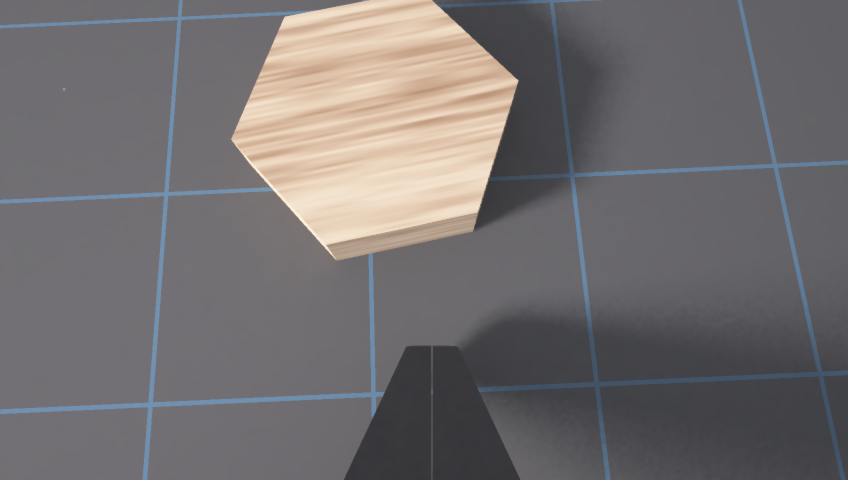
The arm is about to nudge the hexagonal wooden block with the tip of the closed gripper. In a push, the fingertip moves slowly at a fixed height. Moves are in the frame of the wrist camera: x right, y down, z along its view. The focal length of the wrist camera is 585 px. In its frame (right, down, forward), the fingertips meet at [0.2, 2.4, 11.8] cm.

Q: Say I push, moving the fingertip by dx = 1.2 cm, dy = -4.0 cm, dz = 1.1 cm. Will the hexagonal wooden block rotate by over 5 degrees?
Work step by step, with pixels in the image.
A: The push goes from [432, 361] to [485, 171].
In the image, it goes mostly up.
The center of mass is at [379, 124].
The push's line passes right of the center of mass.
Pushing up, right of the center of mass, turns it counterclockwise.
Answer: Yes

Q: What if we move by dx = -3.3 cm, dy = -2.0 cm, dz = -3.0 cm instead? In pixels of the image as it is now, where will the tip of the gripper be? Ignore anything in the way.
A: [214, 268]
